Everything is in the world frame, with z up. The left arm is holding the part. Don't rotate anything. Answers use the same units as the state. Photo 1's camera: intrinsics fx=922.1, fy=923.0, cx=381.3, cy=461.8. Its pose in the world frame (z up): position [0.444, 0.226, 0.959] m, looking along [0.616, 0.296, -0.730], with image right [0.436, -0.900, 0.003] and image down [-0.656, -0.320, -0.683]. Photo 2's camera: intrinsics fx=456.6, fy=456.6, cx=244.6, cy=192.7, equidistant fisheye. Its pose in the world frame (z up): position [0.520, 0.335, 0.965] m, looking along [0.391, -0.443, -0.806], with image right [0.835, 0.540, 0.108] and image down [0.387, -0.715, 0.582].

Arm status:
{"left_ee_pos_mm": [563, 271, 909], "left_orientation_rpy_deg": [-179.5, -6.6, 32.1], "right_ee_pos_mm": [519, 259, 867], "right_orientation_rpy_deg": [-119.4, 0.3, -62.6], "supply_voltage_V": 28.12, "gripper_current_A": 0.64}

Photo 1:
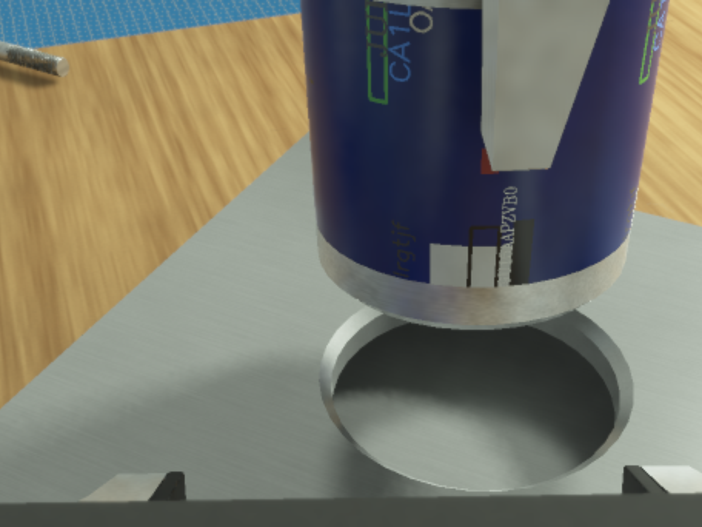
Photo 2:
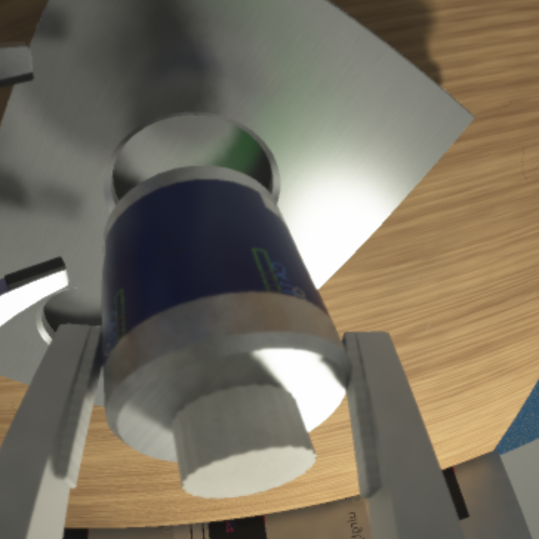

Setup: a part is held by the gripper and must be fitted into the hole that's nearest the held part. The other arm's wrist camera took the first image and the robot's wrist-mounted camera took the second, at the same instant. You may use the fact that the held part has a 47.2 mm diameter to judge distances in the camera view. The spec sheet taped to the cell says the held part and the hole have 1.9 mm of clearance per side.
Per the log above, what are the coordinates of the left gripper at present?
[563, 271, 909]
